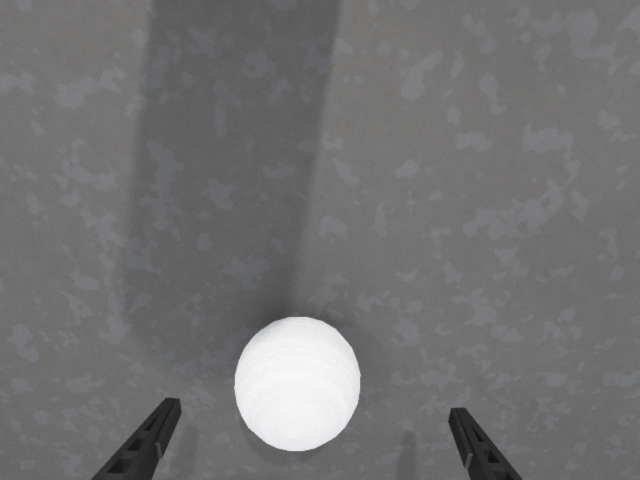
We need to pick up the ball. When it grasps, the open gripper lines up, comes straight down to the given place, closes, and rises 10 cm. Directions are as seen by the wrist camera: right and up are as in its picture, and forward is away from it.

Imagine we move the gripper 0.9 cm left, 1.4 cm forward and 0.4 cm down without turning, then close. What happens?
It's held firmly, and lifts cleanly.

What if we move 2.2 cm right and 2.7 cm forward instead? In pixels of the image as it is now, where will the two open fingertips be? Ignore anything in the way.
(253, 378) and (477, 385)

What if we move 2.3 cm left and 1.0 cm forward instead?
(133, 393) and (382, 402)

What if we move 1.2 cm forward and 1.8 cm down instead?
(192, 436) and (438, 444)

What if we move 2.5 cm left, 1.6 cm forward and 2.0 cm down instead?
(135, 436) and (375, 444)

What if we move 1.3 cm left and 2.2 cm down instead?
(146, 463) and (414, 472)

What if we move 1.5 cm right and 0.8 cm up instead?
(220, 384) and (488, 392)
